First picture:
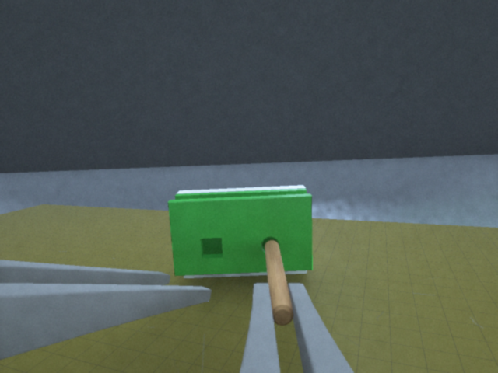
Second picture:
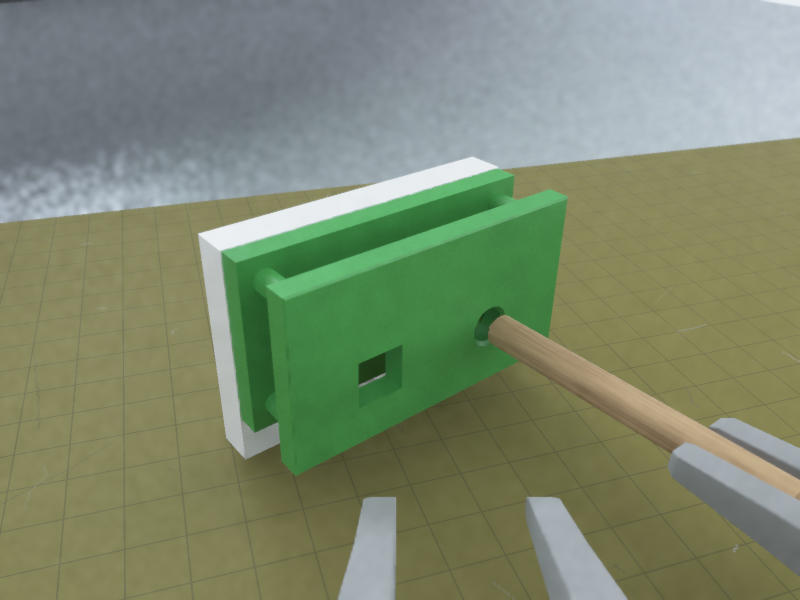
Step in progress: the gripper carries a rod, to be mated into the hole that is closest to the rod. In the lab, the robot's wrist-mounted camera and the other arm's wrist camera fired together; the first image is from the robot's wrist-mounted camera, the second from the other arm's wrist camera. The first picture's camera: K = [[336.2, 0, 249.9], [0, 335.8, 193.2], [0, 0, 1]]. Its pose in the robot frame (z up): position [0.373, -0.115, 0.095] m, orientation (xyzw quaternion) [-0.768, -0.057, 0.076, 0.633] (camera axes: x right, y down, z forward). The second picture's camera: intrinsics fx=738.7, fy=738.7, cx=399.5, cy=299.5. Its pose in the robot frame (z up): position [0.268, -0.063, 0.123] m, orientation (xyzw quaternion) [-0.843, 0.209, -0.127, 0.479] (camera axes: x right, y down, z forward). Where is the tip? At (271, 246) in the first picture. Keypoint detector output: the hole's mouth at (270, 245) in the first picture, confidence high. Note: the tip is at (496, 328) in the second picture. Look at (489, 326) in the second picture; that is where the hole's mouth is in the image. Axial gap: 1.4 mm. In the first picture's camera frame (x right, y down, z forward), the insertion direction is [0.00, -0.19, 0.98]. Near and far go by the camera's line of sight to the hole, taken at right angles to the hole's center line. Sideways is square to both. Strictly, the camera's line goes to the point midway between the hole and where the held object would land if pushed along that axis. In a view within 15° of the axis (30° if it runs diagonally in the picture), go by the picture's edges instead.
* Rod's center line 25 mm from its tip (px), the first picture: (274, 265)
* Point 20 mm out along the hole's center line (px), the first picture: (272, 260)
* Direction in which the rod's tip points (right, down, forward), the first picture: [0.01, -0.17, 0.99]
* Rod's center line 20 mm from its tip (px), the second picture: (567, 369)
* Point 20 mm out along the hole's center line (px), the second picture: (560, 369)
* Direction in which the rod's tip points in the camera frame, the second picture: [-0.62, -0.39, 0.68]
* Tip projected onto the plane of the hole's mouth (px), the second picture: (491, 325)
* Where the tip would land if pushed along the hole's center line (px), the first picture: (271, 245)

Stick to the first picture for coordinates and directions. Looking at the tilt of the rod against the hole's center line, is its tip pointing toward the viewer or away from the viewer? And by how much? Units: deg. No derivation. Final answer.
1° away

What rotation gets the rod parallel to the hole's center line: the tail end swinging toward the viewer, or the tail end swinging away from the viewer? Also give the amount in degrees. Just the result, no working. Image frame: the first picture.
1° away

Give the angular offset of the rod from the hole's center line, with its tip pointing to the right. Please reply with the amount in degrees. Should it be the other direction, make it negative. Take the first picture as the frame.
+1

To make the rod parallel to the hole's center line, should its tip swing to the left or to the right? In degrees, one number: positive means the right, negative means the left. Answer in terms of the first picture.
-1

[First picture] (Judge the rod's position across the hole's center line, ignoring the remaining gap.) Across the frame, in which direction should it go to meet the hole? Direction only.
left

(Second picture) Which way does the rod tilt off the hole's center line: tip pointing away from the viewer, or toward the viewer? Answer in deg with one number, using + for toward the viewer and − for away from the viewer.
-1
